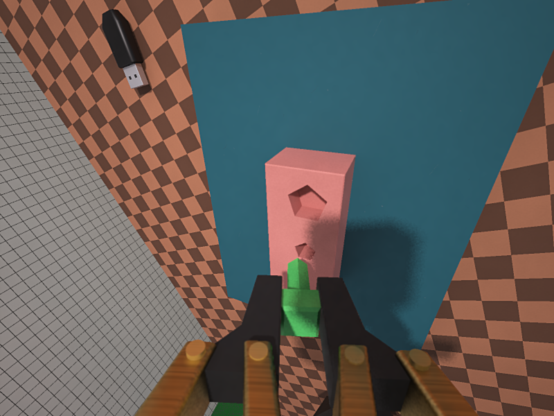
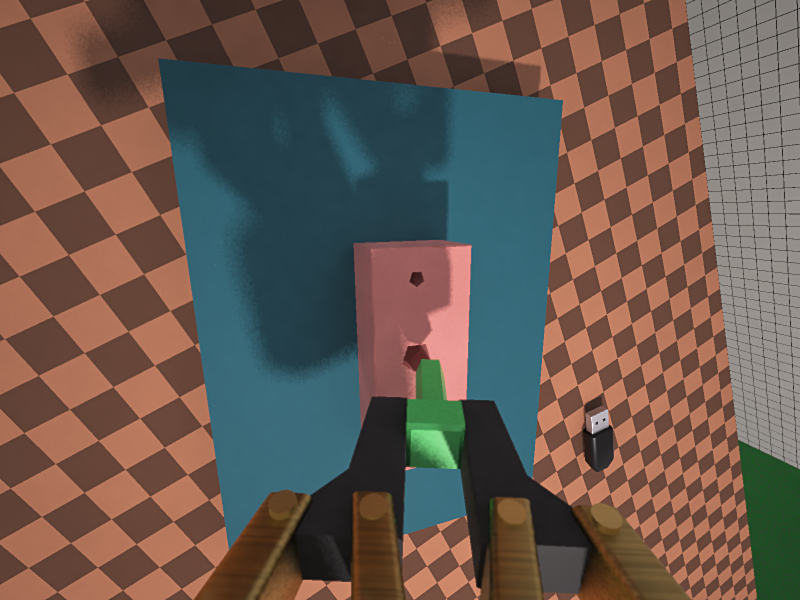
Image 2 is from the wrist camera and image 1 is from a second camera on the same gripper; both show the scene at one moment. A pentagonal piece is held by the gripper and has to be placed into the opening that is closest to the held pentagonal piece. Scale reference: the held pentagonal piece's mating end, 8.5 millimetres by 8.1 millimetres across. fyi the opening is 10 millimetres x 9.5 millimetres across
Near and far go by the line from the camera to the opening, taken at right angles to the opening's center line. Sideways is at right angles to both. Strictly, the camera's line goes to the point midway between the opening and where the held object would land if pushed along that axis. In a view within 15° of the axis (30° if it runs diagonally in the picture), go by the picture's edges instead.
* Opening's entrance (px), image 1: (304, 252)
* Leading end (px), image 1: (297, 266)
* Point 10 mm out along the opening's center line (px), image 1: (297, 266)
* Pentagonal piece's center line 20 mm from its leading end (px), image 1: (298, 298)
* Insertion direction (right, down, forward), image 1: [0.41, -0.47, 0.78]
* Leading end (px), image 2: (429, 369)
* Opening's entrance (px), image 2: (417, 357)
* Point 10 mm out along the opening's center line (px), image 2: (429, 369)
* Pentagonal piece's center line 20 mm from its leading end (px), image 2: (432, 414)
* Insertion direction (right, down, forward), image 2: [-0.33, -0.21, 0.92]
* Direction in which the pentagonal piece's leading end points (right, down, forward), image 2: [0.04, -0.37, 0.93]
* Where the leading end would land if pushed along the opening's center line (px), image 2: (417, 357)
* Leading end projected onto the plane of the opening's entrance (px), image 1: (304, 252)
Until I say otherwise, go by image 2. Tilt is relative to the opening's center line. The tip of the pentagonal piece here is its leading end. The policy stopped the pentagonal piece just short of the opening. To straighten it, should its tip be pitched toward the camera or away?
Its tip should be pitched toward the camera.
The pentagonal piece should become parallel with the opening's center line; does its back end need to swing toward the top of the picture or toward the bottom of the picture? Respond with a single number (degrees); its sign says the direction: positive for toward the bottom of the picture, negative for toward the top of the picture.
-22
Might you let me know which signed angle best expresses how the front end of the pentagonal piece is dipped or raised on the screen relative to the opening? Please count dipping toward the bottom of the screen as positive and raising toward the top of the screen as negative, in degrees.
-22°
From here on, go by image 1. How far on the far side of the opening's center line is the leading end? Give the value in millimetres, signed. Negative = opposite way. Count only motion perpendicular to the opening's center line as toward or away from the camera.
0
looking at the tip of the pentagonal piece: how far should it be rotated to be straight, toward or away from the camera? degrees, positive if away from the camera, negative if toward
-16°
